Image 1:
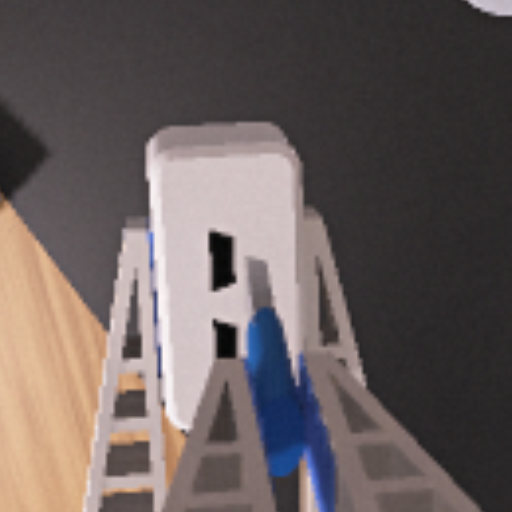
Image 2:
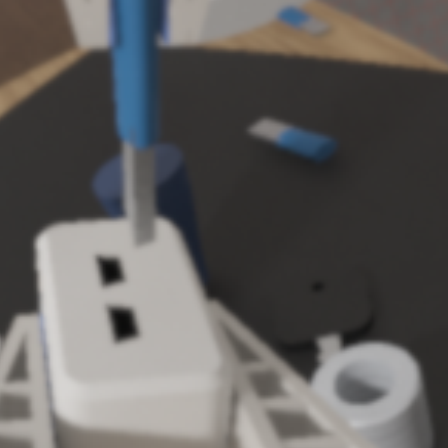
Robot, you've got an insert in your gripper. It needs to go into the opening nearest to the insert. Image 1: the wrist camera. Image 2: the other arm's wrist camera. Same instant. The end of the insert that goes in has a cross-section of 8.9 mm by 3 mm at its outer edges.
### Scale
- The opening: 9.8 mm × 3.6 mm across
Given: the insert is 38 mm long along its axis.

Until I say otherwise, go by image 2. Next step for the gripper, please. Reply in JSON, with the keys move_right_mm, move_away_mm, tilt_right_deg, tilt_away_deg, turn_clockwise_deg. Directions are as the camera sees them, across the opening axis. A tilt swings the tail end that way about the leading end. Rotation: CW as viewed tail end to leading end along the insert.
{"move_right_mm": -4.3, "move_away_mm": 0.7, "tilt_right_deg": 1, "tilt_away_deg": 10, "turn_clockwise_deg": 0}
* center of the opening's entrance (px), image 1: [222, 260]
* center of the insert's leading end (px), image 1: [256, 281]
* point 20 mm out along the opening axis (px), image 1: [234, 306]
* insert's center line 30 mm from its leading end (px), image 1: [274, 398]
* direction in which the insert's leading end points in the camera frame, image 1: [-0.02, -0.58, 0.82]
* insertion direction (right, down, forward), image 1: [-0.05, -0.43, 0.90]
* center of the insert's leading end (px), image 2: [140, 229]
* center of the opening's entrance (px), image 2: [110, 270]
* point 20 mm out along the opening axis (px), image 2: [107, 140]
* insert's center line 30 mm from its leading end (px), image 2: [135, 31]
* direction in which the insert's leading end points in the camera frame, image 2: [0.08, 0.71, 0.70]
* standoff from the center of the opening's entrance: 6.9 mm
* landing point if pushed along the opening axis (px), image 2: [141, 272]
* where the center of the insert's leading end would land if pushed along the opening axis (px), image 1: [251, 266]
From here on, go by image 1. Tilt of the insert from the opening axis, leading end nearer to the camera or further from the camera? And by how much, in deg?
nearer, 9 degrees
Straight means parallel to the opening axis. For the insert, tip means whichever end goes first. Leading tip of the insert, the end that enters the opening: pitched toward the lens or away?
Toward the lens
